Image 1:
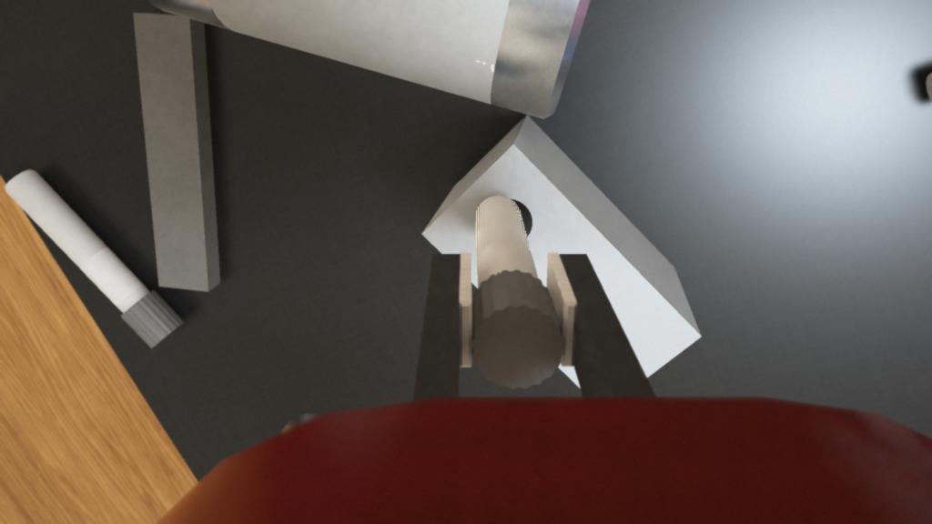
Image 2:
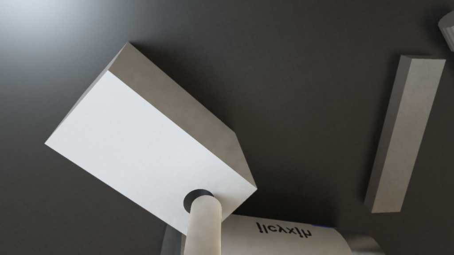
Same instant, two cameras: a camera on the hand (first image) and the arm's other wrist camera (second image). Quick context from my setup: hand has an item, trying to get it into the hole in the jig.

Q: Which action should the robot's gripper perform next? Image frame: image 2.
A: Tilt the item's rear end 8° right, pivoting on its tip. Move the item 2 mm left and 2 mm to the near side. Then guide it straight in.
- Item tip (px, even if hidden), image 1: [497, 217]
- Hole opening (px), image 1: [508, 222]
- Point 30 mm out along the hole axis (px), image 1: [495, 264]
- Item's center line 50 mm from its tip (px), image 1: [510, 298]
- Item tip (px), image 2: [206, 206]
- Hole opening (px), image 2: [199, 202]
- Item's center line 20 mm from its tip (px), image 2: [202, 246]
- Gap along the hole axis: 1 mm
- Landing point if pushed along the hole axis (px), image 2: [206, 205]
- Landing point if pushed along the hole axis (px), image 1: [498, 216]
